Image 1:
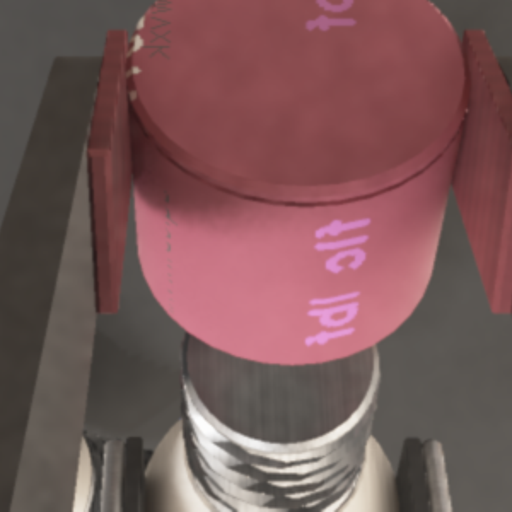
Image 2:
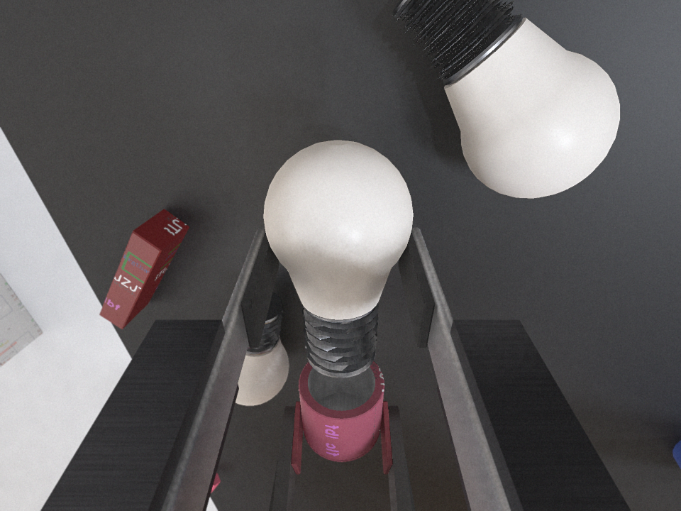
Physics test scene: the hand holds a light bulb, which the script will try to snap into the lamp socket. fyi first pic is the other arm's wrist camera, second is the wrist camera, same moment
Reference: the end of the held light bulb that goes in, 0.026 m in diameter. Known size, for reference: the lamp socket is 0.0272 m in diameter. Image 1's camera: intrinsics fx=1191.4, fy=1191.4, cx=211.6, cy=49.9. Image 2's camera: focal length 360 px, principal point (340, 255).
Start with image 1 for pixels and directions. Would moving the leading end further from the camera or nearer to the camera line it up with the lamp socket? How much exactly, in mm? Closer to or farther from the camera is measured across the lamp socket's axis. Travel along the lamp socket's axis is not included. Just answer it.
Further, 3 mm
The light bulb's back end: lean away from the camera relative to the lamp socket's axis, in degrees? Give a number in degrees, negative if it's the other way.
+3
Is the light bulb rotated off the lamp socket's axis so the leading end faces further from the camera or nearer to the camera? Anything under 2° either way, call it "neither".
Nearer
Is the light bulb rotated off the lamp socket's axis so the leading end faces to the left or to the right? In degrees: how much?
0°
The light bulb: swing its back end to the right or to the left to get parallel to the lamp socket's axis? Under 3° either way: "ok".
ok
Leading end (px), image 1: (280, 355)
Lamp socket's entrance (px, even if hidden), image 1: (285, 236)
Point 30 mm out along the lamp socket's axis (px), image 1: (275, 372)
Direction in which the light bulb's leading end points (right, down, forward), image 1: [-0.01, -0.68, -0.73]
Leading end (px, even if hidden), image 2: (341, 352)
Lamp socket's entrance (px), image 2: (341, 380)
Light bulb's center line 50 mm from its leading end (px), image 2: (338, 227)
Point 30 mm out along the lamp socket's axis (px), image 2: (341, 325)
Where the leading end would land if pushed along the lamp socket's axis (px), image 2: (341, 387)
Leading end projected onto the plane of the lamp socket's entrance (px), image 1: (287, 261)
